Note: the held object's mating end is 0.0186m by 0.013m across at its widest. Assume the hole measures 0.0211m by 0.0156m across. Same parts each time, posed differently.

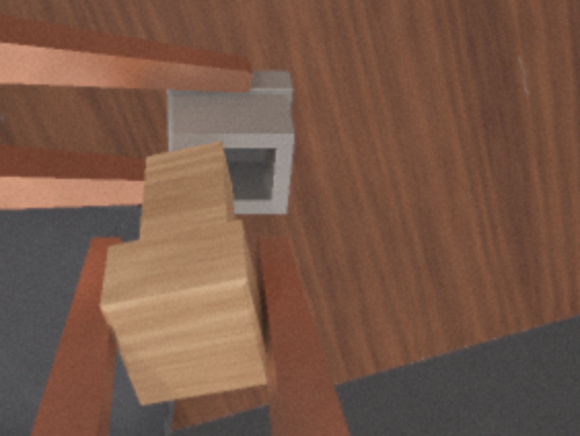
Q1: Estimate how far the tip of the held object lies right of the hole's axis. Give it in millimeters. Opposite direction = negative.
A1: -10.2
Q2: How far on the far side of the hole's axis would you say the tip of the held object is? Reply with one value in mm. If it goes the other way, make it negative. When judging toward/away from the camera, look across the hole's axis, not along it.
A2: -2.0
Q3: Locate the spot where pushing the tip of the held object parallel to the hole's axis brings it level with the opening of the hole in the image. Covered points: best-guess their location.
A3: (190, 170)

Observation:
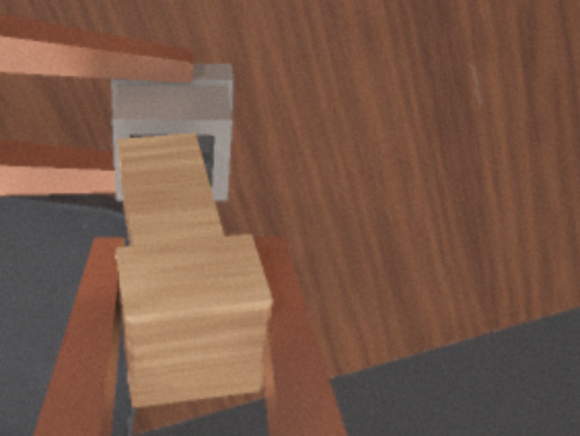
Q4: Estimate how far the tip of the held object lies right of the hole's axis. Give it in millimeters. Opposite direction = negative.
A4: -3.7
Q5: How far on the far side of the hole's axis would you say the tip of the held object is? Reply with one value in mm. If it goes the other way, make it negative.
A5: -5.3
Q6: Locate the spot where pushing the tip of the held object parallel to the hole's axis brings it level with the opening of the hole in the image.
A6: (157, 143)

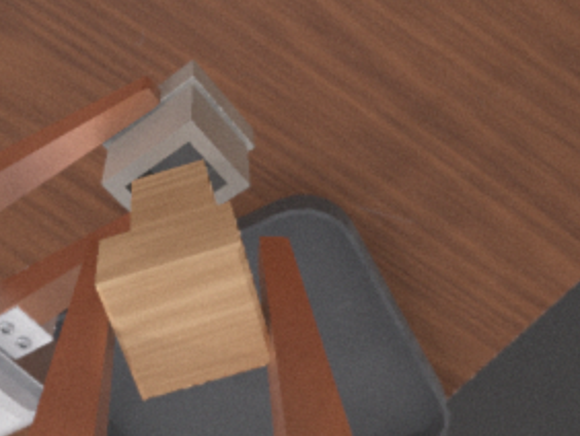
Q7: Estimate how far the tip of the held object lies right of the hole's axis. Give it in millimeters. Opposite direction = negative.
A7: -0.1
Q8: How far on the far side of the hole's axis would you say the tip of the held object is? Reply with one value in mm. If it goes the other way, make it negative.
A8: 0.4
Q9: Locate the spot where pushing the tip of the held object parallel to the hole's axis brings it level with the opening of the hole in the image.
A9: (175, 186)

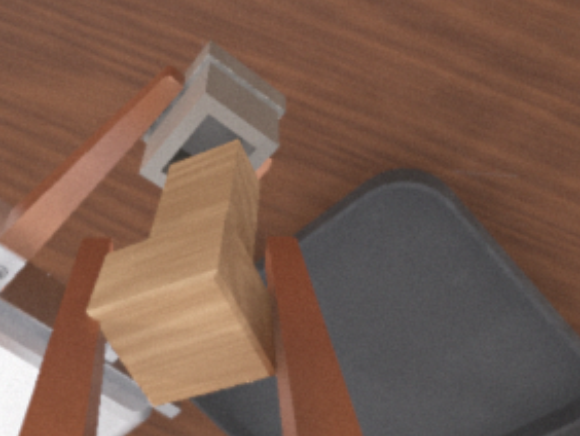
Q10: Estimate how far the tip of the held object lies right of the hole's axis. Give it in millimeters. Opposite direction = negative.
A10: 2.2
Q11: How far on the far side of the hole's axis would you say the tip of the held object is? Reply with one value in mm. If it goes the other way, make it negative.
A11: -2.7
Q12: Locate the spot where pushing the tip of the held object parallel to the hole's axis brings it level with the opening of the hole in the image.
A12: (217, 151)

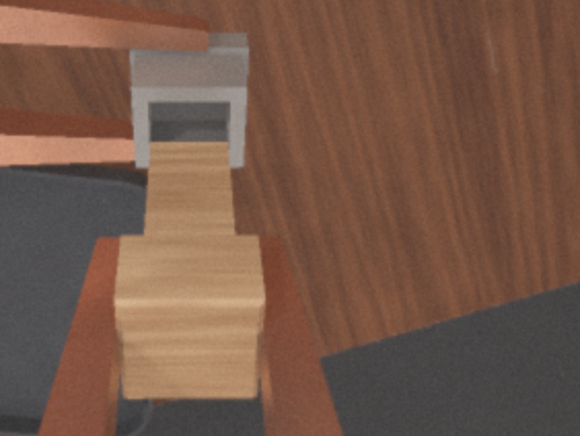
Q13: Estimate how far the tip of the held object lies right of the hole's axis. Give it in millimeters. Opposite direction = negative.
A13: 0.0
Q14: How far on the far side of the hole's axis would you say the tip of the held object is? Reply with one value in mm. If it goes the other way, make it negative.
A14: 0.0
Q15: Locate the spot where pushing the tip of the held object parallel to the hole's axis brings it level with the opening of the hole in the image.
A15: (189, 128)

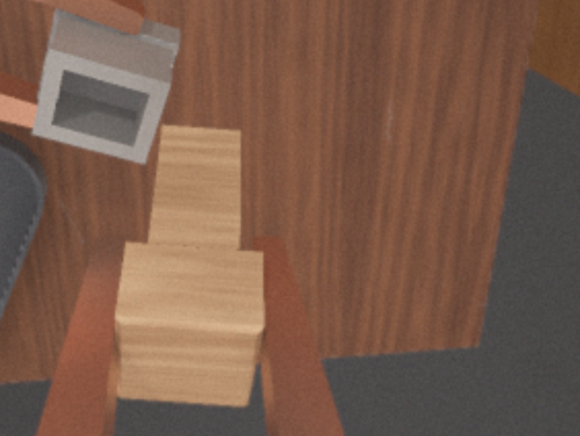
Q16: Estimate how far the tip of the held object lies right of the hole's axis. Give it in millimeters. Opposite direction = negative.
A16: 24.9
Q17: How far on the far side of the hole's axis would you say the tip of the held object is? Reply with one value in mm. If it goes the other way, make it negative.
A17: 2.9
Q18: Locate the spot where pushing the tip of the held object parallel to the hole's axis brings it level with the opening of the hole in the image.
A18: (199, 129)

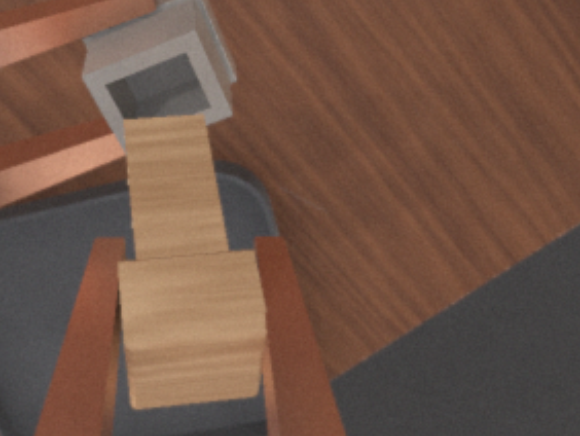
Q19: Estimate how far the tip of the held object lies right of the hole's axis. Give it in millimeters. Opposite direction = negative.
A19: 1.8
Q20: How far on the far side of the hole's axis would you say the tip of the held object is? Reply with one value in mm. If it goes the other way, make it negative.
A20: 5.3
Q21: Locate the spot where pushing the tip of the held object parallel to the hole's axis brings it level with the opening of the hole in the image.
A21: (165, 116)

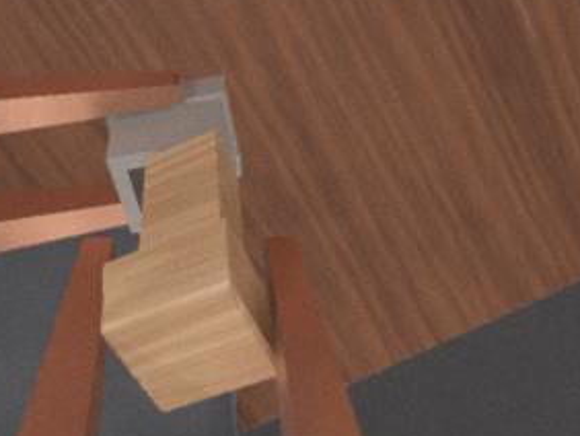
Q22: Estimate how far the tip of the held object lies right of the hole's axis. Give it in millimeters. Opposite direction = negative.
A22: 4.2
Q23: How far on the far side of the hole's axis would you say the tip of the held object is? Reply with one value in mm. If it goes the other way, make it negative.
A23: -8.5
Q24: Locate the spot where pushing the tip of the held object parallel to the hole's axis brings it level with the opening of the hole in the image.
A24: (191, 159)
